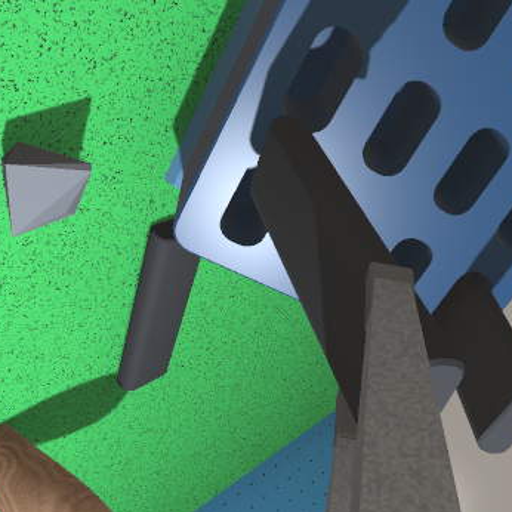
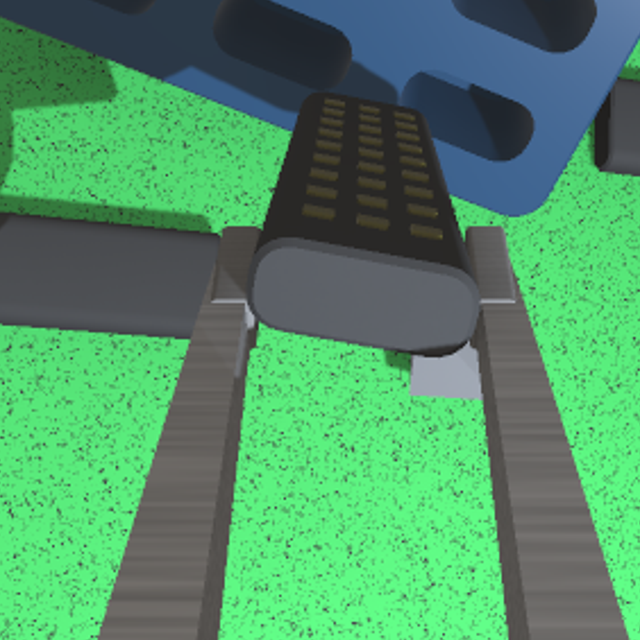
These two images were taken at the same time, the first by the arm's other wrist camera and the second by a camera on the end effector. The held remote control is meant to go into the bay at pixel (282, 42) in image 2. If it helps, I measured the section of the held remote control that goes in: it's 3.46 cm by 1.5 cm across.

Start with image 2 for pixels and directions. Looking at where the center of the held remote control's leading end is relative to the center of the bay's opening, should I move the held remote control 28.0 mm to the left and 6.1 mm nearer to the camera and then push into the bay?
Not yet. Tilt the held remote control's back end 15 degrees further from the camera, pivoting on its tip. Turn it 11 degrees clockwise, as seen from its back end. Then make that move, and push it straight in.

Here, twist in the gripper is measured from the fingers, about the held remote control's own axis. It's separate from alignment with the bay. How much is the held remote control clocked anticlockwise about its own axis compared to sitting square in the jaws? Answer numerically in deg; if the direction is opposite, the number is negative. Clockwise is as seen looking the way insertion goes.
-11
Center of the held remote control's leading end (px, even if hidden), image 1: (277, 160)
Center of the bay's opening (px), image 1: (322, 82)
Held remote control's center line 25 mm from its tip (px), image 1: (296, 195)
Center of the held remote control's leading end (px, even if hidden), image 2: (363, 126)
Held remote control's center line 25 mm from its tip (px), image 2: (363, 147)
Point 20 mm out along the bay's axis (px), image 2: (269, 69)
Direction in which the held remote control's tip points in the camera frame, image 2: [0.00, -0.35, 0.94]
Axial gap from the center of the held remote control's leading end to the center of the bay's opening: 20.6 mm
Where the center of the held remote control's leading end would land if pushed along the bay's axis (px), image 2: (370, 95)
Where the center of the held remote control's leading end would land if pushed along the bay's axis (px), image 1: (275, 141)
